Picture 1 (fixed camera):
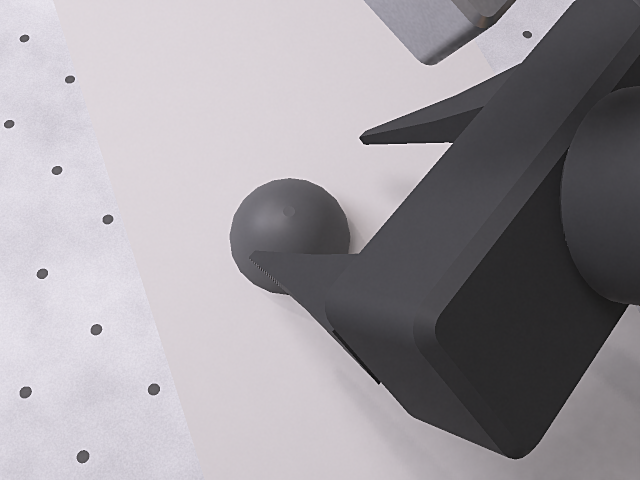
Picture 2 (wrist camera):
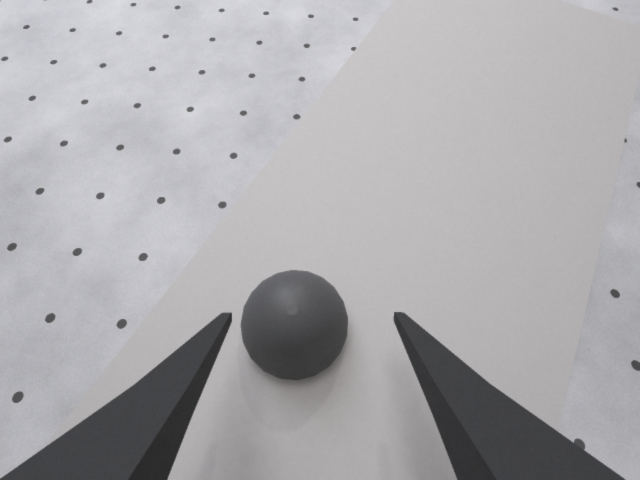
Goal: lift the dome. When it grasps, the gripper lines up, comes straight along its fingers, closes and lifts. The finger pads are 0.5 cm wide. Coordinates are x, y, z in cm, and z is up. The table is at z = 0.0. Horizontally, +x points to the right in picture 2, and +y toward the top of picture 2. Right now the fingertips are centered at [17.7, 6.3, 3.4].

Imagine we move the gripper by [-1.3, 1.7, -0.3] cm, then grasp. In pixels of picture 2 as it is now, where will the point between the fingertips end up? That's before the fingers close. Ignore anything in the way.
[286, 281]

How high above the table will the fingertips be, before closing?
3.1 cm

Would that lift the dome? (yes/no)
no

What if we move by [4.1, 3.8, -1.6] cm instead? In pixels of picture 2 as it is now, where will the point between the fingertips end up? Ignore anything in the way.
[391, 252]

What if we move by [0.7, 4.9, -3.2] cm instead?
[325, 244]

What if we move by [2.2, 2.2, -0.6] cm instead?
[359, 274]
